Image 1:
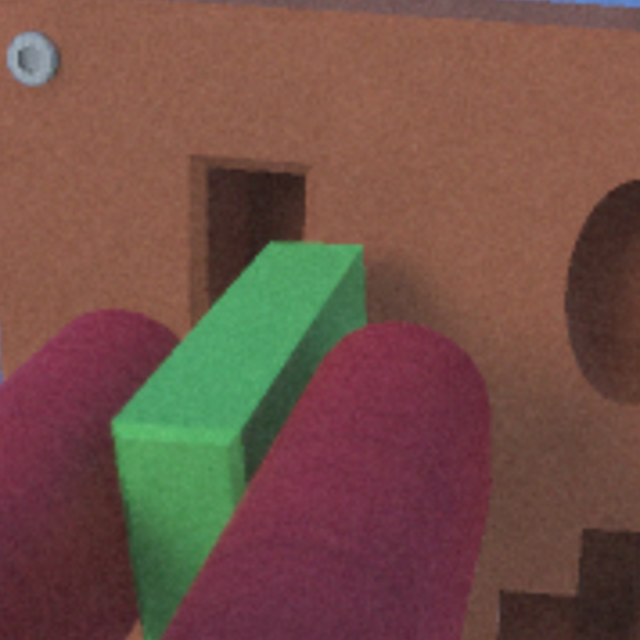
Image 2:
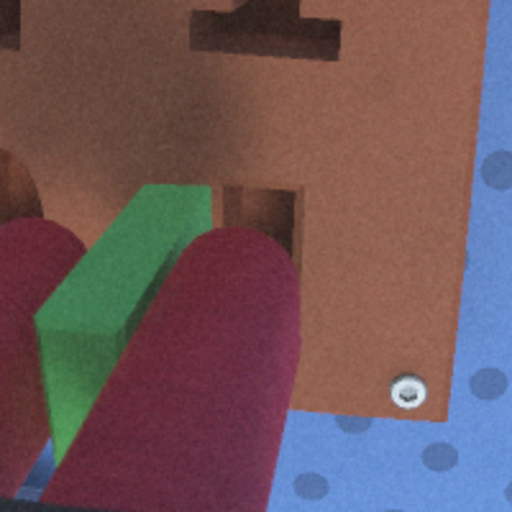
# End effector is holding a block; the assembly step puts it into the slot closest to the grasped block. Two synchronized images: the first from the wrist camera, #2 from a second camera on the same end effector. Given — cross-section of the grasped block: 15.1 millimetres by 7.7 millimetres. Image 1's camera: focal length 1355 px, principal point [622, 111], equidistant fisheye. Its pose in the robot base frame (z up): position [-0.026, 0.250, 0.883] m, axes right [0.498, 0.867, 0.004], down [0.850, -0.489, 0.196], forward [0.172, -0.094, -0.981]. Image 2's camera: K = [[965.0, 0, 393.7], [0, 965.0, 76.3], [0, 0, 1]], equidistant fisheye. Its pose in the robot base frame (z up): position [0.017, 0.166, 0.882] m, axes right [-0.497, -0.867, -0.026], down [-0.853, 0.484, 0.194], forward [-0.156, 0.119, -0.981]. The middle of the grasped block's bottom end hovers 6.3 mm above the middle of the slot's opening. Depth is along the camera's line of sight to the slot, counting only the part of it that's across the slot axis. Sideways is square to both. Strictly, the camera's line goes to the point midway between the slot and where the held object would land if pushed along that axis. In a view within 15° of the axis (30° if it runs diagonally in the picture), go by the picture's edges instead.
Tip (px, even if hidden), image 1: [322, 328]
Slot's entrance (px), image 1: [251, 264]
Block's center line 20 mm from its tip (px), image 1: [260, 427]
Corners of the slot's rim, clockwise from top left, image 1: [202, 170], [302, 178], [300, 356], [204, 346]
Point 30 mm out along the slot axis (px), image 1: [140, 399]
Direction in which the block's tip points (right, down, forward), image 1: [0.01, -0.19, 0.98]
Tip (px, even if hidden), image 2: [181, 244]
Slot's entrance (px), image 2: [255, 253]
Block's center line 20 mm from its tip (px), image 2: [137, 317]
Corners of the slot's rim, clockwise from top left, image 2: [220, 187], [294, 194], [288, 316], [218, 309]
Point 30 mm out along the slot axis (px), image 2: [204, 369]
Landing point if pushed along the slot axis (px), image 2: [193, 226]
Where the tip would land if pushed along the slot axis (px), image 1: [337, 302]
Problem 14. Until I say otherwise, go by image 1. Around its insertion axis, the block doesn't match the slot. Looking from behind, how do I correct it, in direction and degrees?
Clockwise by 3°
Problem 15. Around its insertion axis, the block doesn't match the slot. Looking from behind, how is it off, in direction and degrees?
Counter-clockwise by 3°
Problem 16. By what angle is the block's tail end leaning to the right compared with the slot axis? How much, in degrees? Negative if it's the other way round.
-1
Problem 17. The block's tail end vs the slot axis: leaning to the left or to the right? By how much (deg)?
1° left
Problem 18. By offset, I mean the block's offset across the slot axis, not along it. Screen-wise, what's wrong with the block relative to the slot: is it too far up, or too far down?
It's too far down on the screen.
